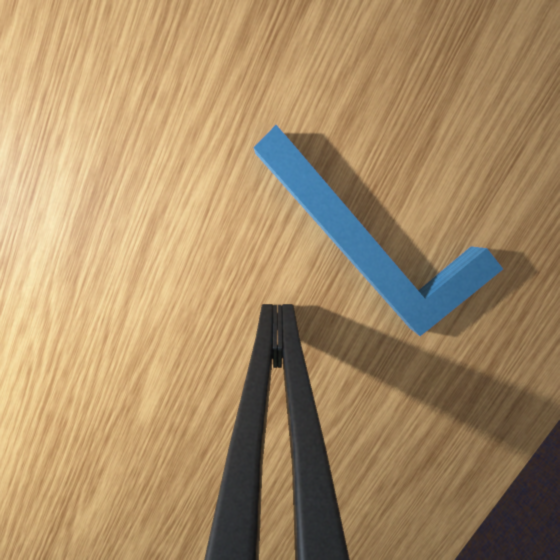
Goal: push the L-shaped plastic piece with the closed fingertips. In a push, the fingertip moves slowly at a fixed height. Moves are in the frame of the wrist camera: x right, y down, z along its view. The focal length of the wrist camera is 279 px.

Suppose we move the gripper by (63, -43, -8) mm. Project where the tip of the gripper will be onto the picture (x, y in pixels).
(385, 242)

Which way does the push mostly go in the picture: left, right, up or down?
right

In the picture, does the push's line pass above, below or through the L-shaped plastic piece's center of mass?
Through it

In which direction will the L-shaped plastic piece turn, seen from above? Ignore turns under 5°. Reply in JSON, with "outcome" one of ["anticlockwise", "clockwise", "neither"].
{"outcome": "neither"}
